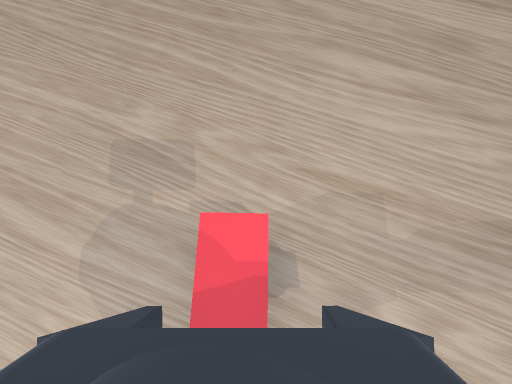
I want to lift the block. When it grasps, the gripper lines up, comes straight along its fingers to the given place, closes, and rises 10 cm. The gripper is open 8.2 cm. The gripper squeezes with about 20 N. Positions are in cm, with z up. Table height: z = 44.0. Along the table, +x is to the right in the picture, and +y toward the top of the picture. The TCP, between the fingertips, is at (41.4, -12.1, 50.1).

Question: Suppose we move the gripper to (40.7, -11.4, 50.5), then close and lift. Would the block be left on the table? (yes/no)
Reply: yes

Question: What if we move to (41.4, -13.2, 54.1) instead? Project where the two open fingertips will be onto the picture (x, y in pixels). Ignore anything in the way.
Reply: (126, 351) and (344, 351)

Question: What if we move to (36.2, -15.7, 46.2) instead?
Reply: (89, 376) and (225, 377)
